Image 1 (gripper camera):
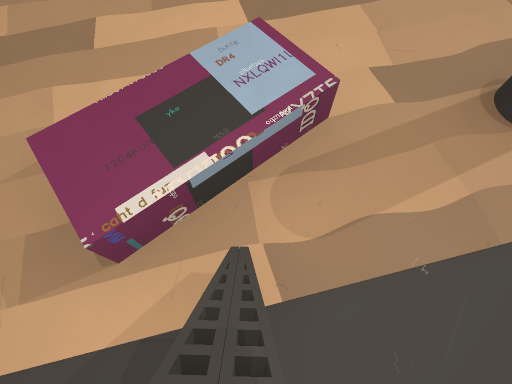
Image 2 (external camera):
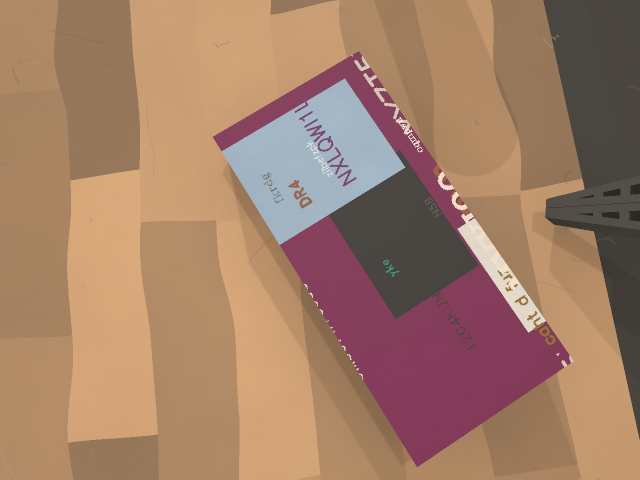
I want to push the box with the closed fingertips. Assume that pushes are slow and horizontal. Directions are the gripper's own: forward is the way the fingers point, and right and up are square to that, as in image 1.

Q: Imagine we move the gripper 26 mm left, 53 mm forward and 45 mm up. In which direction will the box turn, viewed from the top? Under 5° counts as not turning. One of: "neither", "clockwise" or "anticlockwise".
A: neither
